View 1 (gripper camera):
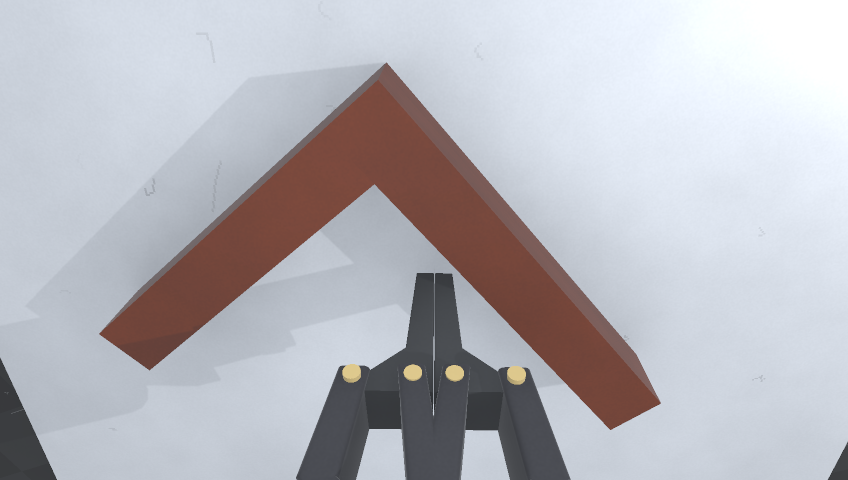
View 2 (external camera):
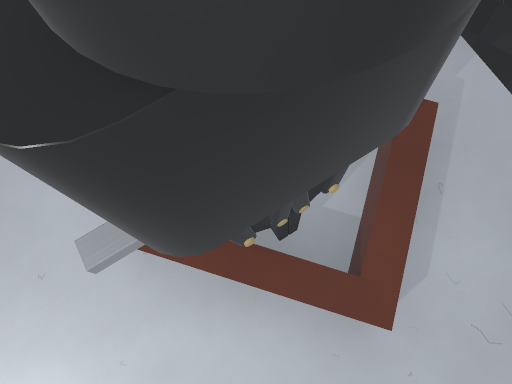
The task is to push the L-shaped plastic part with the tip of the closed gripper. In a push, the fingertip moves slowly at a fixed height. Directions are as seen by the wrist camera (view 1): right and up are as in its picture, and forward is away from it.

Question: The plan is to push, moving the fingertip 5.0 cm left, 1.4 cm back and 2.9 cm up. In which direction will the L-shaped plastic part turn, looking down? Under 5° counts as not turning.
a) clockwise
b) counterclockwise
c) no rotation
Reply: c
